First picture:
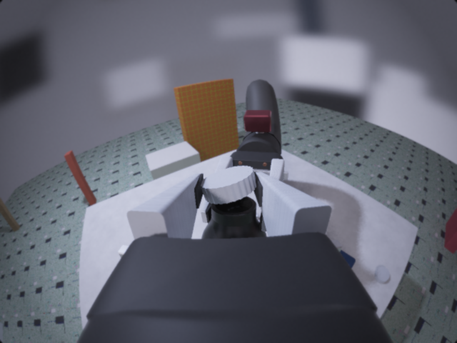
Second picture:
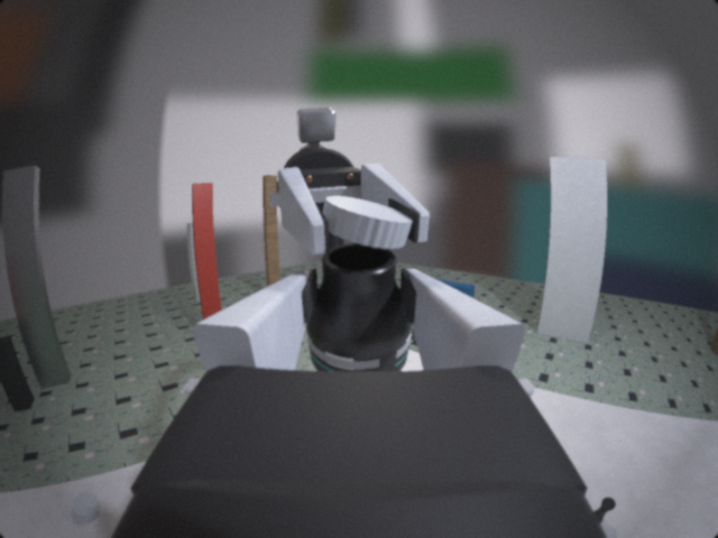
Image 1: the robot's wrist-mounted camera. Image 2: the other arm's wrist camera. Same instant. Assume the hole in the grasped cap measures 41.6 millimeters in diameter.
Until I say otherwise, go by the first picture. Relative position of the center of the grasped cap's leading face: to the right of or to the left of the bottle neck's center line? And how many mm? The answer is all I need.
2.6 mm left
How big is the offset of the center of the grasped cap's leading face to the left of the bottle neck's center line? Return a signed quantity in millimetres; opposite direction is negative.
2.6
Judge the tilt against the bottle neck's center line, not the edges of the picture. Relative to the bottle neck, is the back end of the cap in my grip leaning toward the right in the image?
No
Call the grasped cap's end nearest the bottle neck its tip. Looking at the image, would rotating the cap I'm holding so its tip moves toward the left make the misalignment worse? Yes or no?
No
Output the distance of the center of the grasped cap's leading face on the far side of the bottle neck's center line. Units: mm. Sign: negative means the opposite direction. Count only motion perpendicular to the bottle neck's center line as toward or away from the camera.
-1.1
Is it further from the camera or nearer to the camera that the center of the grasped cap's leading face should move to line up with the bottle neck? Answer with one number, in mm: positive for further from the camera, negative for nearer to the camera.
1.1
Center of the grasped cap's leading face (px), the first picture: (230, 190)
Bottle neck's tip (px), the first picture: (233, 203)
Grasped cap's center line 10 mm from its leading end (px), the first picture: (227, 179)
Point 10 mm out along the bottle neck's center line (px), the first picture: (233, 193)
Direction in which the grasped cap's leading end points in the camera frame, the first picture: [0.27, 0.92, 0.28]
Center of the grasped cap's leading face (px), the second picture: (363, 231)
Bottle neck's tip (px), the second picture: (358, 256)
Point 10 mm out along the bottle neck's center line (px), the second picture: (358, 238)
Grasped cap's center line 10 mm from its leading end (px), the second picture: (367, 213)
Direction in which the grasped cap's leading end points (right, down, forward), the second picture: [-0.24, 0.89, 0.38]
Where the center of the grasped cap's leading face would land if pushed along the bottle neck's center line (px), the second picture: (362, 254)
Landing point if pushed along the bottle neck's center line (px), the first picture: (230, 204)
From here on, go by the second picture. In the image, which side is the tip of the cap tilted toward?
Left
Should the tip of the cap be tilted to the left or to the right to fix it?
The tip should be tilted to the right.
